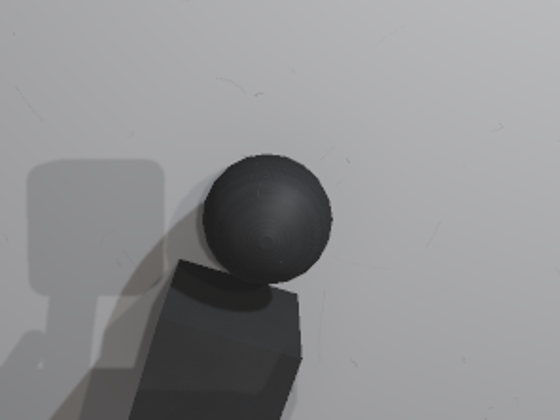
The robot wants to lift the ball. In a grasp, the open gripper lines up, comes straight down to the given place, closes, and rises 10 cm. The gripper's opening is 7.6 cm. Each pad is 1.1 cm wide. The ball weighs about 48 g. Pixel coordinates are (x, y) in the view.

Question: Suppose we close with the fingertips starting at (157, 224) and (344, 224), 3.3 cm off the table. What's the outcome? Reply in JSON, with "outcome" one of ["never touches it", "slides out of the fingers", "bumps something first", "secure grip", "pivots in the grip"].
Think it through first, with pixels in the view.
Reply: Way in: clear.
The fingers overlap it by 2.0 cm from their tips.
Width at the pads: 5.1 cm
Once gripped, the pads press on it about 15° from head-on.
Weight: about 48 g
Center of mass: (267, 218), 0.0 cm horizontally from the middle of where it's gripped
The pads can hold that.
Answer: {"outcome": "secure grip"}
